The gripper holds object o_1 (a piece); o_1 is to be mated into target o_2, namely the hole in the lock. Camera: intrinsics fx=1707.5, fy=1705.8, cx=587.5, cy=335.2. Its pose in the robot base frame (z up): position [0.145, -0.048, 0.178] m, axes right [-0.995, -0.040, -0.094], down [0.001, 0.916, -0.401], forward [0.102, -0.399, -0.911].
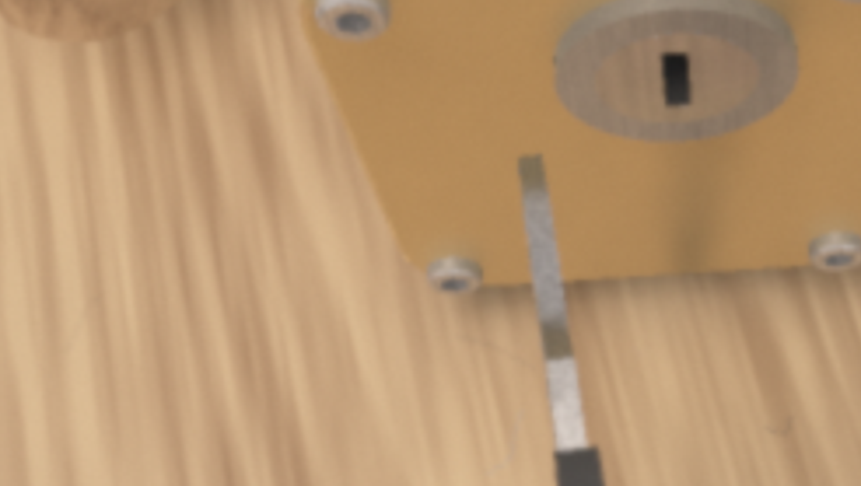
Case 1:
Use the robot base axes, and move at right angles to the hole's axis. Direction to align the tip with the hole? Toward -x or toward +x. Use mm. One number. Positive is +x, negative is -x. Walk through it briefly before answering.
Move to the right ≈ 12.9 mm, along [-1.00, -0.07, -0.07]
Move away from the viewer ≈ 0.9 mm, along [0.07, 0.00, -1.00]
x: 12.9 × -1.0 + 0.9 × 0.07 = -12.8 mm
Answer: -12.8

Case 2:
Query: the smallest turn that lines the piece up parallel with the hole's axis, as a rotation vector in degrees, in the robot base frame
[-11, -1, -7]

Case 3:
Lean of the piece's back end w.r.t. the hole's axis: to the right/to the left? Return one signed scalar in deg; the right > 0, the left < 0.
6

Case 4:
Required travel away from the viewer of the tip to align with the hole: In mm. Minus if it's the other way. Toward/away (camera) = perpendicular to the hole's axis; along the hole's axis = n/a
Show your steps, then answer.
Tip at (530, 165), hole at (676, 79)
Gap along the axis ≈ 8.6 mm
Pushed straight in, it lands at (529, 79)
Its miss has a component of 5.3 px toward the viewer
Scale that way ≈ 6.15 px/mm
Offset = 5.3 / 6.15 = 0.9 mm
Answer: 0.9

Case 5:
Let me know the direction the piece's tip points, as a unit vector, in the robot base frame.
[0.18, -0.97, -0.18]

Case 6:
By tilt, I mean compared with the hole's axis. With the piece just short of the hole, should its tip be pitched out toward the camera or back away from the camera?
Out toward the camera

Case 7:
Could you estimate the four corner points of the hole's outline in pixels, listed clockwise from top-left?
(659, 53), (688, 51), (692, 104), (665, 106)

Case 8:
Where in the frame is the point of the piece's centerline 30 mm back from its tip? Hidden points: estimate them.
(573, 463)

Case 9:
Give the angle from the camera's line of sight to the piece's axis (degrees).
49 degrees

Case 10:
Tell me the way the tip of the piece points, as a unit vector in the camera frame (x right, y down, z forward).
[-0.13, -0.81, 0.57]
